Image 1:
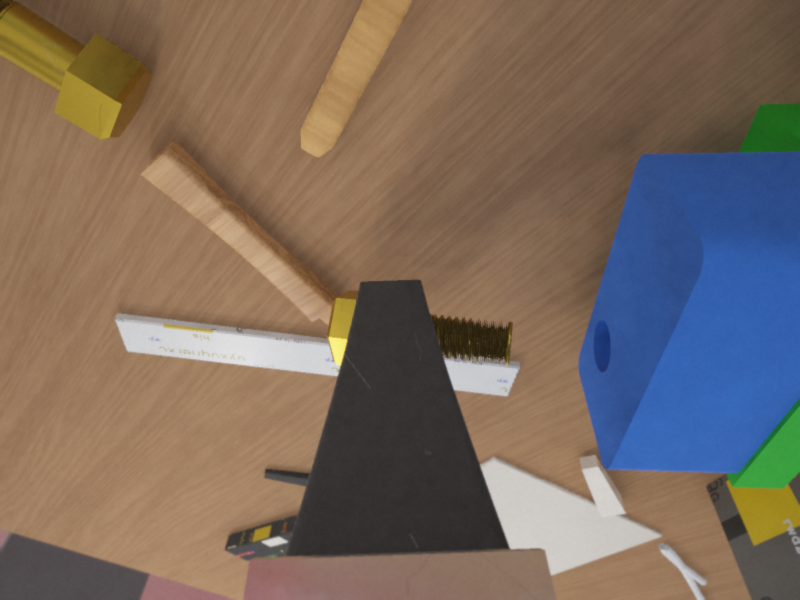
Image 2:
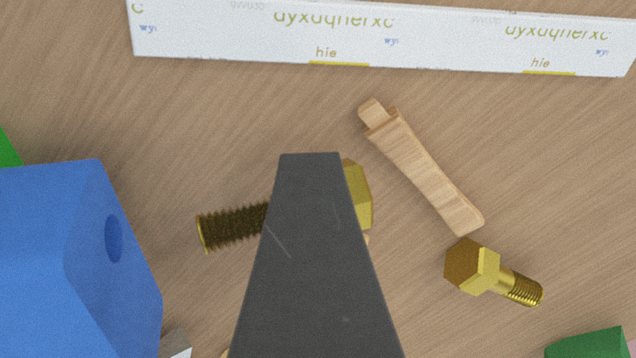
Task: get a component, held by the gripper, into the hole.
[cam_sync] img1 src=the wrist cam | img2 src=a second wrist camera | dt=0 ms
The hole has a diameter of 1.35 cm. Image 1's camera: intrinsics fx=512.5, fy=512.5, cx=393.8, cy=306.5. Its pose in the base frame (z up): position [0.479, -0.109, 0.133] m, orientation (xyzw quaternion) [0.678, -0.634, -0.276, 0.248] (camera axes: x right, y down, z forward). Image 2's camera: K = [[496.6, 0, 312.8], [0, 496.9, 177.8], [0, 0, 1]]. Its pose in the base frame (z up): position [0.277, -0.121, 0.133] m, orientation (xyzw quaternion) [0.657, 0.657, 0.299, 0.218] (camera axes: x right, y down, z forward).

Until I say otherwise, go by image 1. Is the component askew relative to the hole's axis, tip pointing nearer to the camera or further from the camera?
Nearer
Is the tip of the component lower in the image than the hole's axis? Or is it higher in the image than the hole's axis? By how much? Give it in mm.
0.3 mm higher
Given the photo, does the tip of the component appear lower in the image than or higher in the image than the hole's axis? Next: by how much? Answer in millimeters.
0.3 mm higher
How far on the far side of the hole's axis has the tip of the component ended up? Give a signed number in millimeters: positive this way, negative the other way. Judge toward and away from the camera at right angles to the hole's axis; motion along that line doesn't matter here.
-1.6
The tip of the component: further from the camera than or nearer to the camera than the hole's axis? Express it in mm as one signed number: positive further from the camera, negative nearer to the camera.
-1.6
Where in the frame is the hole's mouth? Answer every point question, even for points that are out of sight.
[601, 346]
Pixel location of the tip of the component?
[511, 343]
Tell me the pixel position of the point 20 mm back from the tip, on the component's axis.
[434, 335]
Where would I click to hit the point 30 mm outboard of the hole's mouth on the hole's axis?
[484, 344]
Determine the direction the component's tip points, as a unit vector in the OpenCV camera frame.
[0.97, 0.09, -0.23]
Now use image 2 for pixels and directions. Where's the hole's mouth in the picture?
[113, 238]
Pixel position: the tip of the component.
[200, 234]
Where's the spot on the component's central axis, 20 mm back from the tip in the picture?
[271, 215]
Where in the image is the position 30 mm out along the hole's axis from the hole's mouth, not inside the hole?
[224, 226]
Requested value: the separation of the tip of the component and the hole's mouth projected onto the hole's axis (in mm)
23.3
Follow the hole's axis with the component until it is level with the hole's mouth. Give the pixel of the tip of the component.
[114, 244]
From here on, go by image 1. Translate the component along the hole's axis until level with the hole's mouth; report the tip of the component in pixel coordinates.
[603, 344]
